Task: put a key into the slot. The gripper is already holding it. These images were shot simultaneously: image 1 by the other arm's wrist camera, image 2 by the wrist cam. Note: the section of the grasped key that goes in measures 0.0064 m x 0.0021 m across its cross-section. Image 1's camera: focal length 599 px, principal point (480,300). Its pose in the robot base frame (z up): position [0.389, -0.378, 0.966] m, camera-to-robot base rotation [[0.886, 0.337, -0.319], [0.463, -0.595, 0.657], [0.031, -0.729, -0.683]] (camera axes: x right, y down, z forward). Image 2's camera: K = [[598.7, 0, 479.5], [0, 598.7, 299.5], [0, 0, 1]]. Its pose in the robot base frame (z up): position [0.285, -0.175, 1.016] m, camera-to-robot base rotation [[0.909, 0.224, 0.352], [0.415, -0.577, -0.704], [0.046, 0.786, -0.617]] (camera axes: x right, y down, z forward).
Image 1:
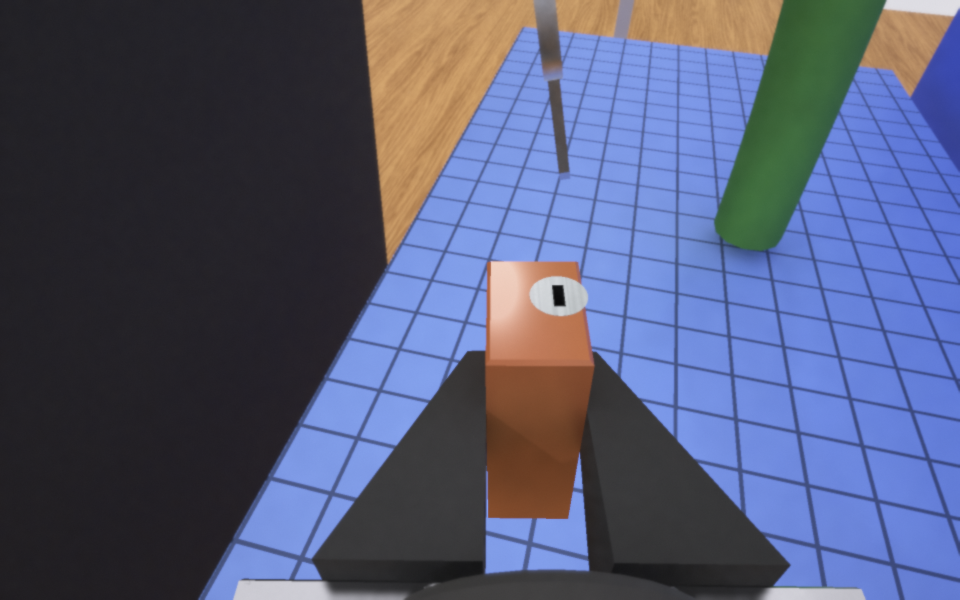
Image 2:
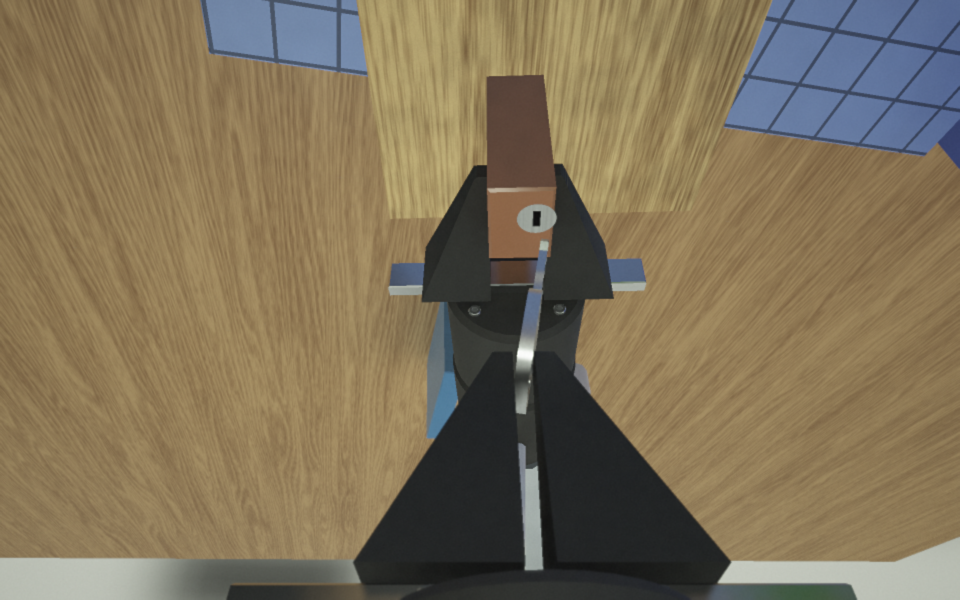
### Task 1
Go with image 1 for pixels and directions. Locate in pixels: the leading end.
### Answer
(564,176)
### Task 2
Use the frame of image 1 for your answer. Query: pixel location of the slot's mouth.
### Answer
(558,295)
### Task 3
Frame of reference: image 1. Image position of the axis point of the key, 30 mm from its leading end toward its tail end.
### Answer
(547,26)
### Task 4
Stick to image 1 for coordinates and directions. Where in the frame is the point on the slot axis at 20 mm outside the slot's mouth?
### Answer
(566,218)
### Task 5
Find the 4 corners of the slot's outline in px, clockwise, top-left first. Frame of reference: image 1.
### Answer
(551,285), (563,285), (565,306), (553,306)
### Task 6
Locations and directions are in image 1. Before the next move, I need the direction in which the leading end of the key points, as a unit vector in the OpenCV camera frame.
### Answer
[0.19, 0.71, 0.67]
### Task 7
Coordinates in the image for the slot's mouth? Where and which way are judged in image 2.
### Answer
(536,218)
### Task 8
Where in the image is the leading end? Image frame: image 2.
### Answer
(545,241)
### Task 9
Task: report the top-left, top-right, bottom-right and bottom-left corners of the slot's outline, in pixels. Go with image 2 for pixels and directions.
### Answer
(533,211), (541,210), (540,226), (532,226)
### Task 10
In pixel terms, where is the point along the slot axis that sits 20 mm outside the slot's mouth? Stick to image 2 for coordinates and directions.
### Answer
(540,266)
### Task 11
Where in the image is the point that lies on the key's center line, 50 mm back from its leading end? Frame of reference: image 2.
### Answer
(519,400)
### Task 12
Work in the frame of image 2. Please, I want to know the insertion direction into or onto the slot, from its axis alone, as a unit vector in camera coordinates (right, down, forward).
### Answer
[0.00, -0.79, 0.62]
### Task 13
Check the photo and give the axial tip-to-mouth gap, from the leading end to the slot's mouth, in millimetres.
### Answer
21.6 mm
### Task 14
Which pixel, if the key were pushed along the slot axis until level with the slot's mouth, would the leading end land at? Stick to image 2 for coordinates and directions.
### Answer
(540,189)
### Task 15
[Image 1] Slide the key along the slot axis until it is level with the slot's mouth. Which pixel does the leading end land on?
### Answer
(557,259)
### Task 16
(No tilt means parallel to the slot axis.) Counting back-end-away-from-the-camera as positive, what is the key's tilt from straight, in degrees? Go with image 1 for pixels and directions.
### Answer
-1.8 degrees
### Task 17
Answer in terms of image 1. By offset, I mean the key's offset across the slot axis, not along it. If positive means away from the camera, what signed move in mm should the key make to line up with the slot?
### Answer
-12.3 mm
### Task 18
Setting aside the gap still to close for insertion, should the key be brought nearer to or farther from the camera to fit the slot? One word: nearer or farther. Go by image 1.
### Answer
nearer
